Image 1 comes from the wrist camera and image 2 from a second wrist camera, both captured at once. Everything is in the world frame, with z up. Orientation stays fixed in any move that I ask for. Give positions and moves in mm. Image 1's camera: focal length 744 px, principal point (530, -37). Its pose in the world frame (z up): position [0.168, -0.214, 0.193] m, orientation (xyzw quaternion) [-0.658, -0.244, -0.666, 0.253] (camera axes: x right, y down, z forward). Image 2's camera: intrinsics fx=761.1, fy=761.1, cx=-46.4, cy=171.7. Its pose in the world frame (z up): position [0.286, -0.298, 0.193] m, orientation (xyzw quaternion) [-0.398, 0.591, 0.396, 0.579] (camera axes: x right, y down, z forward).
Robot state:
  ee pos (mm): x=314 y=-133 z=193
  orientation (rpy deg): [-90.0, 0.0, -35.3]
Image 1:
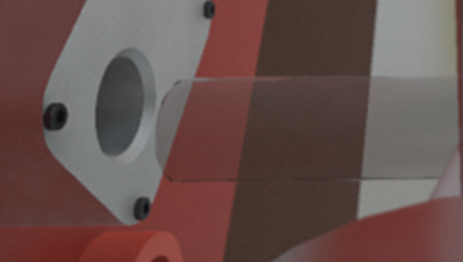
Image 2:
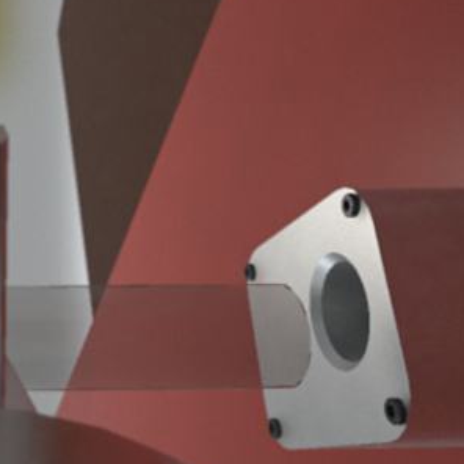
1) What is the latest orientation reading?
[-90.0, 0.0, -35.3]
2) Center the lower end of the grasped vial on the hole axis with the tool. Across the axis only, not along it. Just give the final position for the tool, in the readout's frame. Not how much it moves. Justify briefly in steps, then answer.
Now at x=314 y=-133 z=193
Move by x=7 y=10 z=0
x: 314 + 7 = 321
y: -133 + 10 = -123
z: 193 + 0 = 193
Final answer: x=321 y=-123 z=193
